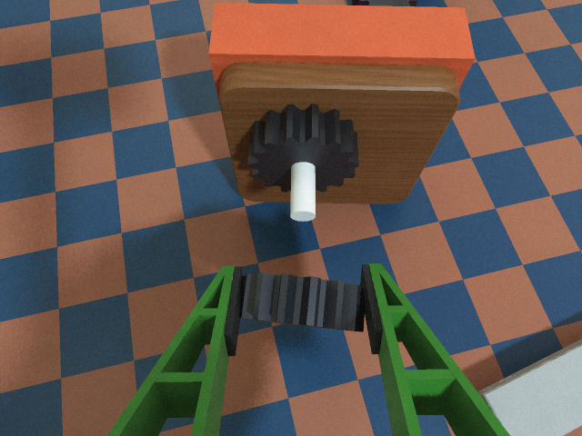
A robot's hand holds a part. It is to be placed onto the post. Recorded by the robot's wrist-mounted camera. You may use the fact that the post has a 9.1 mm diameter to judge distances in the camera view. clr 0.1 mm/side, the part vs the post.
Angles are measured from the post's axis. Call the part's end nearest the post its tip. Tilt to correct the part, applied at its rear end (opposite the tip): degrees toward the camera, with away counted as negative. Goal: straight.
10°

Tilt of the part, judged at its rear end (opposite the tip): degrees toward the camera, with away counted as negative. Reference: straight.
-10°

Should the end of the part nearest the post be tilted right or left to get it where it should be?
left

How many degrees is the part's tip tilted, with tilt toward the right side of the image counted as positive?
6°

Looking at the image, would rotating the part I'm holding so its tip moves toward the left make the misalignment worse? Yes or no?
No
